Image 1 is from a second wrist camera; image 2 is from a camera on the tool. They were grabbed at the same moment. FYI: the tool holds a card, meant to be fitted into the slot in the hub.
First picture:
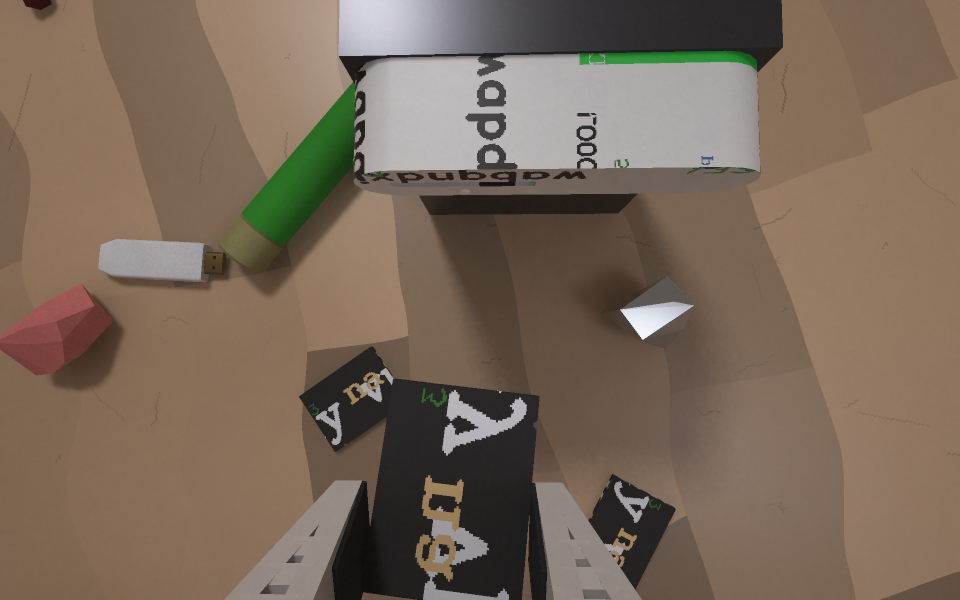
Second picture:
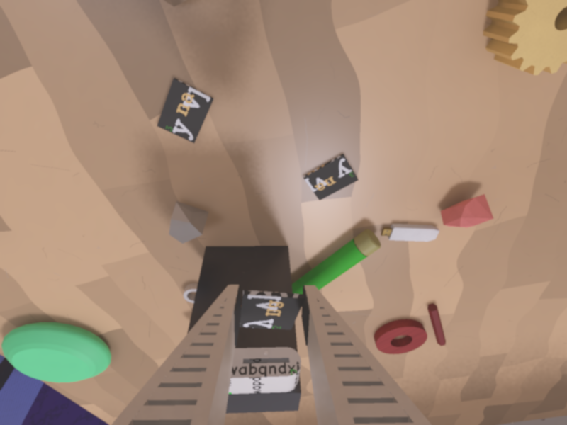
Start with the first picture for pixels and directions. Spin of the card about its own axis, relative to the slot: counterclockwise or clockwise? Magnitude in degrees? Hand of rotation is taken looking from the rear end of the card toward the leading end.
Clockwise, 1 degree
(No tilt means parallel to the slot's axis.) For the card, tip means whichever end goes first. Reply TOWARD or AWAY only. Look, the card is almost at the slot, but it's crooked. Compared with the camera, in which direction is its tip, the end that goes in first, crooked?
AWAY
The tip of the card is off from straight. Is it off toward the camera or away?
away
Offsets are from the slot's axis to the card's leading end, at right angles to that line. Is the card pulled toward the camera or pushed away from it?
pulled
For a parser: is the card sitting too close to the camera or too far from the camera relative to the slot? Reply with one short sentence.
It is too close to the camera.
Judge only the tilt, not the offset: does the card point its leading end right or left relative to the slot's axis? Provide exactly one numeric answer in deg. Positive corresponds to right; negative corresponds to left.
7
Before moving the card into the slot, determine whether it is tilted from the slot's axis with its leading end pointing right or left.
Right
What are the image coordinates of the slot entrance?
(463, 184)
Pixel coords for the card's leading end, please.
(466, 387)
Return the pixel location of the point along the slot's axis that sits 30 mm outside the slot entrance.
(462, 361)
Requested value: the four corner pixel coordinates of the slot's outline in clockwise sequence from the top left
(390, 183), (535, 181), (534, 185), (393, 187)
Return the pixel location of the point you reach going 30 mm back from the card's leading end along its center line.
(442, 586)
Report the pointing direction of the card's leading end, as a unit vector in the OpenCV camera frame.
[0.12, -0.96, 0.25]
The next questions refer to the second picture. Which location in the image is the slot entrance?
(266, 360)
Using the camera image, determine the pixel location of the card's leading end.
(265, 326)
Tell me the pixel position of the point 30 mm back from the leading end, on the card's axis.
(273, 296)
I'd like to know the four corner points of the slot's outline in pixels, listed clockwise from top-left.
(243, 358), (289, 357), (289, 362), (242, 363)
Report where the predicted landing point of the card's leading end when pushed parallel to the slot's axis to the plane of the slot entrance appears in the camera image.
(264, 363)
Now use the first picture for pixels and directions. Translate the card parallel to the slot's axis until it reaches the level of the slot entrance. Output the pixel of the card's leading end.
(467, 182)
